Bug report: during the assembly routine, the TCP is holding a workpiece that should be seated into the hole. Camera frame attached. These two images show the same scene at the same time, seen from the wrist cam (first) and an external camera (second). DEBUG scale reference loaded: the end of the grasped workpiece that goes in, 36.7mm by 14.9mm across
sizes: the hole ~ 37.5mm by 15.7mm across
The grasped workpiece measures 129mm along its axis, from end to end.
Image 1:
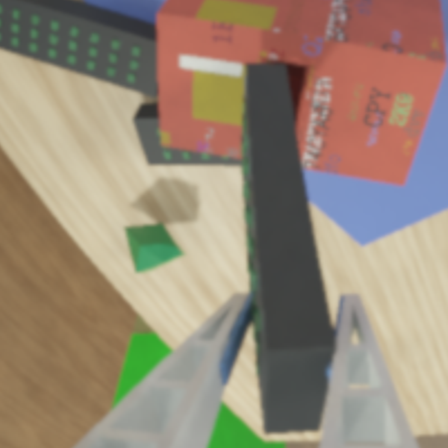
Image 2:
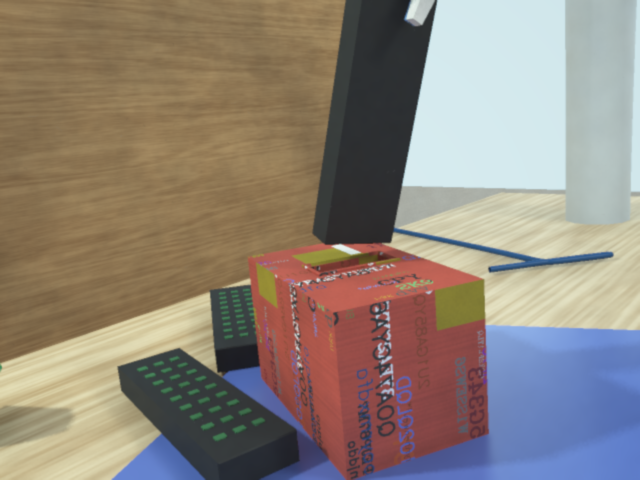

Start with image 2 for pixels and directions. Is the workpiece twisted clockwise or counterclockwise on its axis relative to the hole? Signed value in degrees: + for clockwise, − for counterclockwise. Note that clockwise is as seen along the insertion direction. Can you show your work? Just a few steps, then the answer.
Across its tip, its midline runs from x=319, y=239 to x=382, y=238
Matched to the hole, that would run from x=318, y=239 to x=383, y=238
So it's rolled about 1° counterclockwise
Answer: -1
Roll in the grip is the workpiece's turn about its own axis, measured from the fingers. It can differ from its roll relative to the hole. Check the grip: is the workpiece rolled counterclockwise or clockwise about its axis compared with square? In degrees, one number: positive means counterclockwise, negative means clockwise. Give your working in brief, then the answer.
Across its tip, its midline runs from x=319, y=239 to x=382, y=238
Square in the fingers, that would run from x=322, y=242 to x=379, y=235
So it's rolled about 11° clockwise
Answer: -11
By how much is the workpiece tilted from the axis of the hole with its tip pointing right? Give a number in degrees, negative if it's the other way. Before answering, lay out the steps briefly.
Tip at x=351, y=239
50 mm back along its center line: x=368, y=138
If it were straight, that would be at x=344, y=136
The difference has a component of 24.1 px right
At about 2.13 px/mm, that's 24.1 / 2.13 = 11.3 mm
Its back end leans asin(11.3 / 50) = 13° that way, so its tip points left
Answer: -13
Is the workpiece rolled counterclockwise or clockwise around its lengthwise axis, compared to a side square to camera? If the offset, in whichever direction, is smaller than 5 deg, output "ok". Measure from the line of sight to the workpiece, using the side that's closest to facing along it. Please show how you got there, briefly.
Across its tip, its midline runs from x=319, y=239 to x=382, y=238
Square to the camera, that would run from x=316, y=233 to x=387, y=244
So it's rolled about 30° counterclockwise
Answer: counterclockwise
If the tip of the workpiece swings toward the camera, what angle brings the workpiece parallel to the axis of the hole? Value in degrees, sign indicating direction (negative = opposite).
7
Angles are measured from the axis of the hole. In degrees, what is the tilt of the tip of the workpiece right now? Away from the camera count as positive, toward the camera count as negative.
+7°
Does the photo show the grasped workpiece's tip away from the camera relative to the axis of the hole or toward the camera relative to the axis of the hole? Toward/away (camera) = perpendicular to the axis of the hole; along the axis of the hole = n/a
away
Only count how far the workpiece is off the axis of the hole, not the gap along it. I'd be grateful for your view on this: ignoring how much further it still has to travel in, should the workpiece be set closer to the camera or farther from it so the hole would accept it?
closer
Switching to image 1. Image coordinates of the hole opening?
x=280, y=101
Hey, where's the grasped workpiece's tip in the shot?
x=261, y=104
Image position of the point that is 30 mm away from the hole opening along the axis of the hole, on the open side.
x=268, y=151
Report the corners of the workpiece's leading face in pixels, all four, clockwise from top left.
x=247, y=63, x=283, y=64, x=275, y=142, x=242, y=142
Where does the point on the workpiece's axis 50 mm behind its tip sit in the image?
x=269, y=184
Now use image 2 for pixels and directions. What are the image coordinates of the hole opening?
x=350, y=261
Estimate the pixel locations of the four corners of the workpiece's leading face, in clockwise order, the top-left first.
x=313, y=234, x=376, y=233, x=389, y=243, x=325, y=245
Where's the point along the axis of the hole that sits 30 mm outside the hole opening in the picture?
x=346, y=199
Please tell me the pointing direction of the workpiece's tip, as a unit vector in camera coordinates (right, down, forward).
[-0.14, 0.93, 0.33]
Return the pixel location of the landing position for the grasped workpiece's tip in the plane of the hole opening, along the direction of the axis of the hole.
x=353, y=257
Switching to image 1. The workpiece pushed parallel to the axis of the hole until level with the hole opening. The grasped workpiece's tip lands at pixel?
x=266, y=90
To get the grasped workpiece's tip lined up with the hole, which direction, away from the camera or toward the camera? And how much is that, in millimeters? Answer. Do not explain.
away, 3.7 mm
